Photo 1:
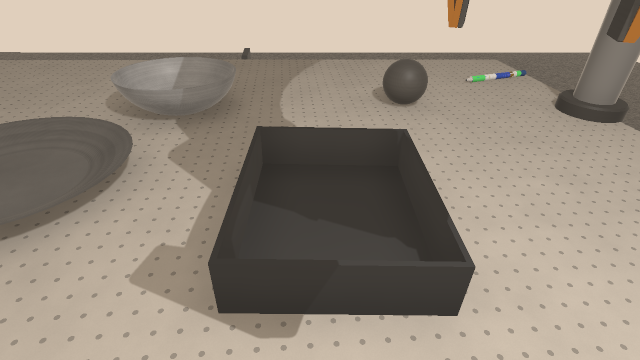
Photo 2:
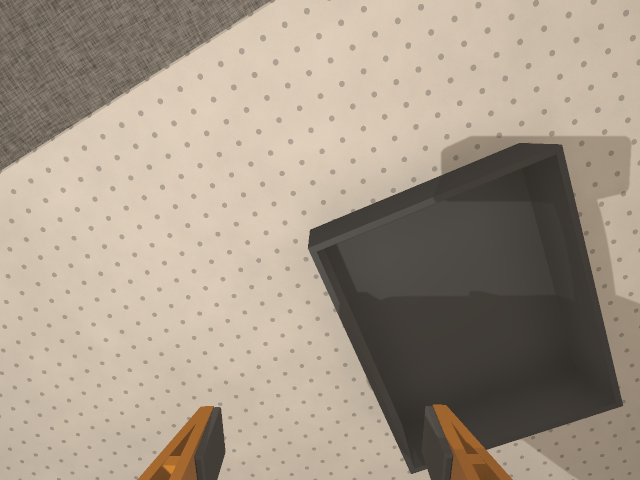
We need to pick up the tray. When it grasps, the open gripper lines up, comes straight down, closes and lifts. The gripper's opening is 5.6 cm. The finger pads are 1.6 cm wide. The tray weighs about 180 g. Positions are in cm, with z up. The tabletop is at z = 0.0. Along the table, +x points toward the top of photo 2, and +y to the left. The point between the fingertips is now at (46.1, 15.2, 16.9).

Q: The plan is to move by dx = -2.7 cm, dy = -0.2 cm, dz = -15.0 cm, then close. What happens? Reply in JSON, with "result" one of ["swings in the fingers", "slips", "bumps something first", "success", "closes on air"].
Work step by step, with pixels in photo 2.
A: Open fingertips: (284, 294) and (364, 293)
Their height above the table: 1.9 cm
Way in: clear.
The fingers overlap it by 2.6 cm from their tips.
Width at the pads: 1.0 cm
Once gripped, the pads press on it head-on.
Weight: about 180 g
Center of mass: (458, 310), 8.9 cm horizontally from the middle of where it's gripped
The pads can hold that.
Answer: {"result": "success"}

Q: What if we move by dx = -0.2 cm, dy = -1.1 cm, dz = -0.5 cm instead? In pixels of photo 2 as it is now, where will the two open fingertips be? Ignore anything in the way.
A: (265, 421) and (454, 420)

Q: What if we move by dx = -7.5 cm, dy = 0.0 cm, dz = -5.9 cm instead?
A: (265, 459) and (378, 459)

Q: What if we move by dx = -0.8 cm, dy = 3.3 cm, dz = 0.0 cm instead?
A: (110, 452) and (304, 451)

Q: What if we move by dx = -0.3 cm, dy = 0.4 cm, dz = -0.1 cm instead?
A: (210, 434) and (405, 433)
